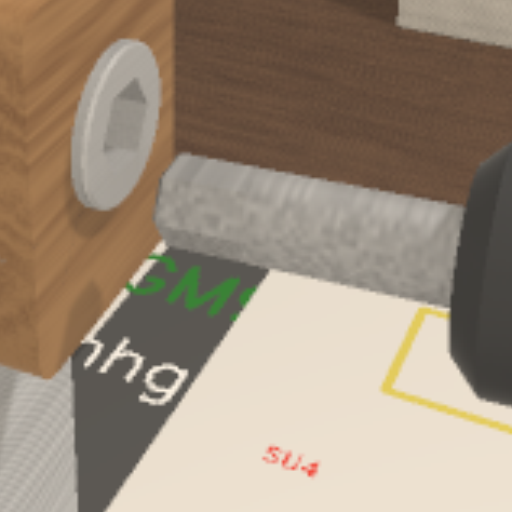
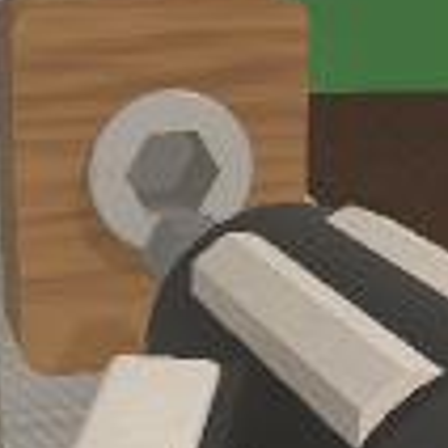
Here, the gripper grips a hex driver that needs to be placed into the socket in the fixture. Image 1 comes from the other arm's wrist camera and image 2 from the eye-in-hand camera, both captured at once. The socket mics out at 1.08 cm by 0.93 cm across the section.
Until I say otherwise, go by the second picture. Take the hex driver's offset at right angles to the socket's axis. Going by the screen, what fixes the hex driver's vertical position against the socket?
Bring it higher
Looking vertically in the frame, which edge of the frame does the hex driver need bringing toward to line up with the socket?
The top edge
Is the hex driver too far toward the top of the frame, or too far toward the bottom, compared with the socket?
Too far toward the bottom
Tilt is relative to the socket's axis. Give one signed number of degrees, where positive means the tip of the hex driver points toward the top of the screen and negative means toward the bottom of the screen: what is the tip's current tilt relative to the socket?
-2
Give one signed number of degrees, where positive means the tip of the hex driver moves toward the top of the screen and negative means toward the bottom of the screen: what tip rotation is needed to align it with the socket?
2
